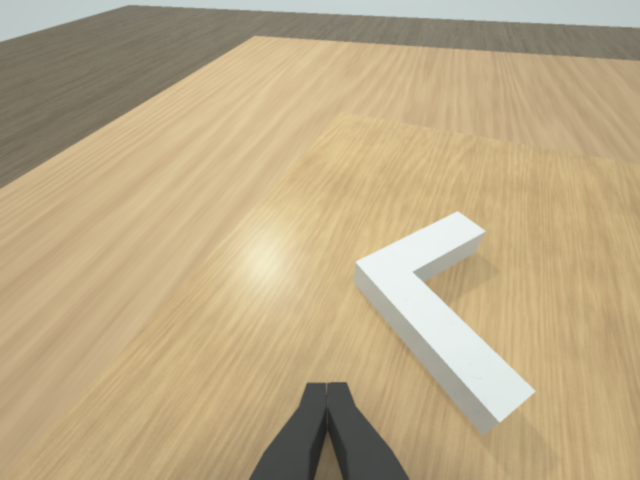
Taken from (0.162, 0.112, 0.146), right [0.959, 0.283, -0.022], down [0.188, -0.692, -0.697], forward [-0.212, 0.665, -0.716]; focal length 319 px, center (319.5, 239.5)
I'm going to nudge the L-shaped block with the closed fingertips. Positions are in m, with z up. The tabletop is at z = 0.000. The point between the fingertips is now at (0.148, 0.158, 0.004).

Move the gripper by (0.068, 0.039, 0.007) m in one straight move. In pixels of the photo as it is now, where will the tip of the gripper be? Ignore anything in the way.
(498, 343)

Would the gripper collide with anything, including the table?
Yes
